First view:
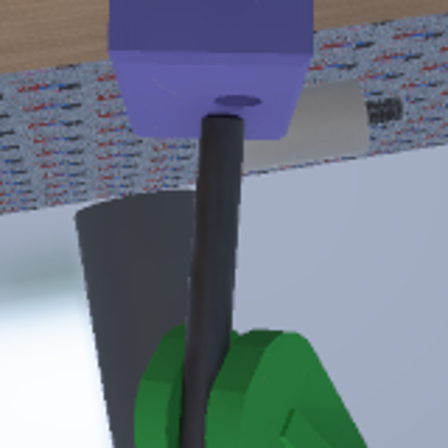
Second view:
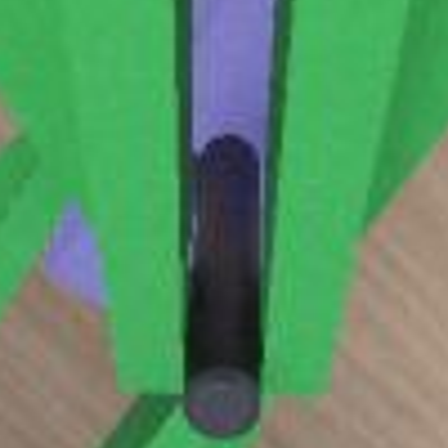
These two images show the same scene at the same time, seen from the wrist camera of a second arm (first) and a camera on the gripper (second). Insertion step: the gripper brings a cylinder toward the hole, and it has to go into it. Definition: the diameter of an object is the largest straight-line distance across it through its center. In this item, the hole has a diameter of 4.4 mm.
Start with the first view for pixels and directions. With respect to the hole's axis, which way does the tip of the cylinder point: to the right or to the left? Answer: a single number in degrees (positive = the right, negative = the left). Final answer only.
3

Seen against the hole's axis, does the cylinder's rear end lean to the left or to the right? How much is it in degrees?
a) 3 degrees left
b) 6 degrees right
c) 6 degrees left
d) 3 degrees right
a

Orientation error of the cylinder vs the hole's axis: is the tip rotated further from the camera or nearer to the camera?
nearer

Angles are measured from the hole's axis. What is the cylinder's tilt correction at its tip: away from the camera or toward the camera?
The tip needs 5° away from the camera.

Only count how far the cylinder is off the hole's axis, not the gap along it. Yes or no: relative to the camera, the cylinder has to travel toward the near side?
Yes

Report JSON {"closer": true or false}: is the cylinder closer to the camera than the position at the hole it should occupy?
{"closer": false}
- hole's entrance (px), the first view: (237, 101)
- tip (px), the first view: (223, 115)
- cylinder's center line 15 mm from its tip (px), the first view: (212, 274)
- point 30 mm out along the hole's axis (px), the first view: (232, 437)
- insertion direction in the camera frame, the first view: [0.02, -0.98, 0.19]
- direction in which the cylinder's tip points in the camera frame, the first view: [0.07, -0.99, 0.10]
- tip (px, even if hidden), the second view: (229, 162)
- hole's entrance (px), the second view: (192, 183)
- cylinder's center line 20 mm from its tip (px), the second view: (225, 275)
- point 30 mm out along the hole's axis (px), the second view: (132, 387)
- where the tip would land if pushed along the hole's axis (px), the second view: (229, 158)
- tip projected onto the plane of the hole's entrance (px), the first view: (223, 109)
